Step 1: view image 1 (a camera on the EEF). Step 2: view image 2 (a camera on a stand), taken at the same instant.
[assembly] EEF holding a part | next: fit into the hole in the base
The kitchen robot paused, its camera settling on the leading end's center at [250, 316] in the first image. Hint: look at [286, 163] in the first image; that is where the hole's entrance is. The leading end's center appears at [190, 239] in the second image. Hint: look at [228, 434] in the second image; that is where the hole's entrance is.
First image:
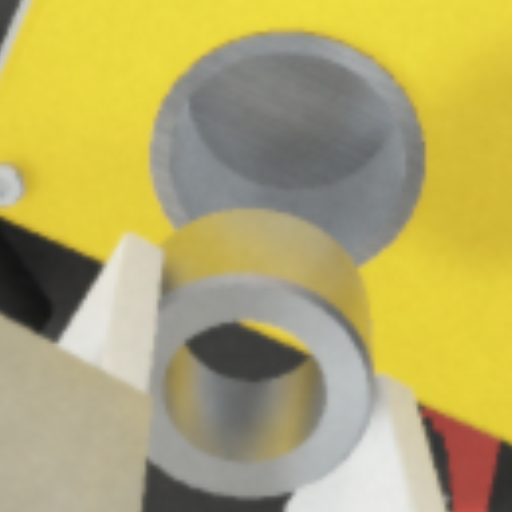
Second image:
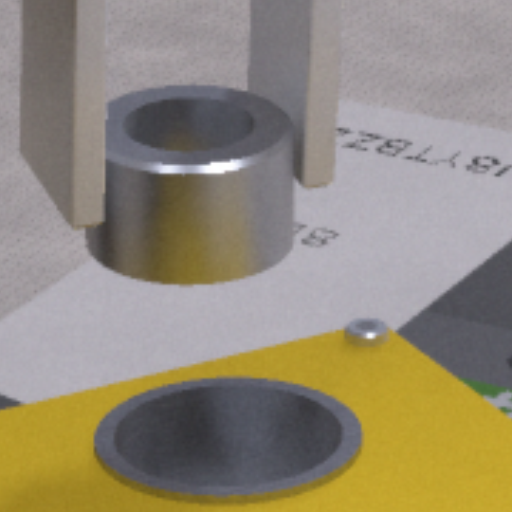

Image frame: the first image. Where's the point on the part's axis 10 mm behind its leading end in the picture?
[246, 366]
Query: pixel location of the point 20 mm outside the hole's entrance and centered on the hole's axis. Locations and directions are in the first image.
[278, 245]
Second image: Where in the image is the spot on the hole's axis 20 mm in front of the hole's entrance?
[224, 280]
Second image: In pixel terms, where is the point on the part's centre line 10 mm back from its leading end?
[189, 162]
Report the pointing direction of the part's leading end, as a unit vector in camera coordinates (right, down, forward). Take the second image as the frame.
[0.01, 0.90, 0.43]
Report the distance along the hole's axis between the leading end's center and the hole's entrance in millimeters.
22.6 mm
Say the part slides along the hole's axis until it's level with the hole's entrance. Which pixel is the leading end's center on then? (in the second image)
[195, 411]
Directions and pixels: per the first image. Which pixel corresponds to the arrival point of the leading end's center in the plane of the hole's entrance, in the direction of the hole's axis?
[263, 217]
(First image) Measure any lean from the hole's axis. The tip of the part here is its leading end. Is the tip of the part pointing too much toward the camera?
No
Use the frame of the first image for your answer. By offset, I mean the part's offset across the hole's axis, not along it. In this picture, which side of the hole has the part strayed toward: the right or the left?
It has strayed toward the left.
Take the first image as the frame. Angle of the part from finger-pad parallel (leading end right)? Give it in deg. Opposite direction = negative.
0
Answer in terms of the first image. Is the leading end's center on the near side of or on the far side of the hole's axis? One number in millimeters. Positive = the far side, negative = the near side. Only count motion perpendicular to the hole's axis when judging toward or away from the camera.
7.3
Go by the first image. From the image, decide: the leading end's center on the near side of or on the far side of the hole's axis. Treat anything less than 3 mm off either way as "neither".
Far side
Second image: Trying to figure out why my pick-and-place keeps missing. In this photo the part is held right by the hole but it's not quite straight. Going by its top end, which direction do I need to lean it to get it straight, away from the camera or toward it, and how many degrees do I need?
Away from the camera, 2°
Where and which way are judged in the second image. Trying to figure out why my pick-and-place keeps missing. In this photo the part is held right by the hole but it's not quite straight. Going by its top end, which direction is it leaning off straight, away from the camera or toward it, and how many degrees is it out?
Toward the camera, 2°
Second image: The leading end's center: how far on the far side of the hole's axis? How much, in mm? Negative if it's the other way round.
6.5
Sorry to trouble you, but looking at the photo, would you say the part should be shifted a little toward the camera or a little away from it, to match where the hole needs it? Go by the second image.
toward
